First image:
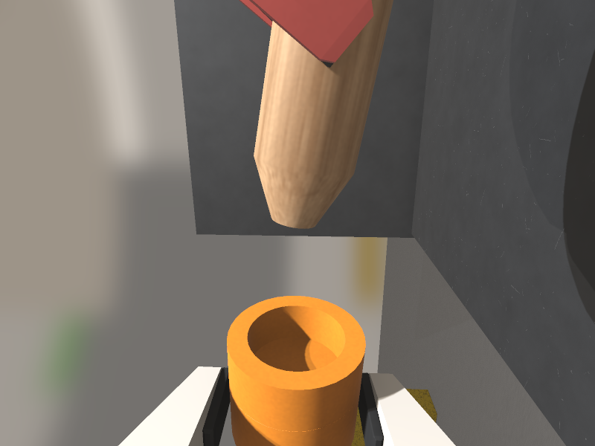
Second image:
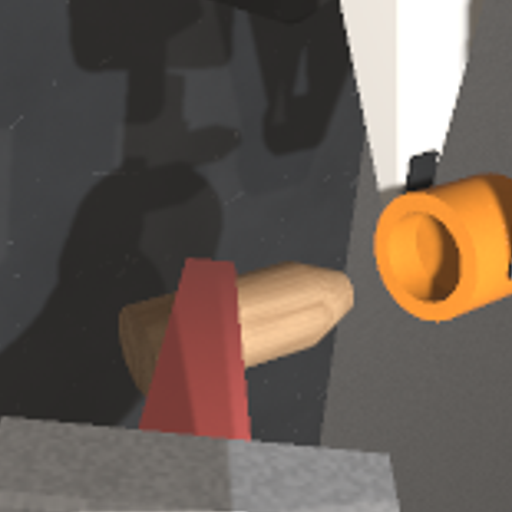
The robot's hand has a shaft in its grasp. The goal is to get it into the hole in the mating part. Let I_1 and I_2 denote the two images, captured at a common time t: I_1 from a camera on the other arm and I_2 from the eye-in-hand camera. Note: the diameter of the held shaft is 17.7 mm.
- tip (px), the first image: (293, 220)
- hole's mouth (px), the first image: (296, 334)
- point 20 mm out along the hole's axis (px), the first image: (299, 248)
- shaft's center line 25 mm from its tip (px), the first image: (320, 76)
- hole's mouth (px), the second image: (423, 257)
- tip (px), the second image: (341, 290)
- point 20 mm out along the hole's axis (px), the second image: (357, 280)
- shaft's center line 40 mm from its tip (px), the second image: (163, 344)
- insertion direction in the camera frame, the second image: [0.82, -0.24, 0.53]
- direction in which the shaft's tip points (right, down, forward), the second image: [0.89, -0.24, 0.38]
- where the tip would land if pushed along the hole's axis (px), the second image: (427, 261)
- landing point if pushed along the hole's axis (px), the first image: (290, 333)
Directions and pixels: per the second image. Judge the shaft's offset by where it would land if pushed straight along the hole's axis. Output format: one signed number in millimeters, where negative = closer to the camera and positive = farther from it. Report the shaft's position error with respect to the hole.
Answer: -0.8
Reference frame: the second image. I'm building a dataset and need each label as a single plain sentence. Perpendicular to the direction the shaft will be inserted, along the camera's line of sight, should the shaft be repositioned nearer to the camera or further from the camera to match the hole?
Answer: It should be repositioned further from the camera.
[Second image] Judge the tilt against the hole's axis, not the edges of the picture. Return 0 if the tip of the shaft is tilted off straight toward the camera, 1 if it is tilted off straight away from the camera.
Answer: 0
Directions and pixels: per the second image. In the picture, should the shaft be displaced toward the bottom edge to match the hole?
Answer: No
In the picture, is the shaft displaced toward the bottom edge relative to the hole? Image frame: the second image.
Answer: Yes
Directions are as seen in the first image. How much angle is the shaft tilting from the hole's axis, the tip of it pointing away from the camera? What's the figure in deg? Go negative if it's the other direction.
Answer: -5
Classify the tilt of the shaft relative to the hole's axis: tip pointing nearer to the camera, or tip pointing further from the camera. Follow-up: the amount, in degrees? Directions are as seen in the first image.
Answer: nearer, 5°
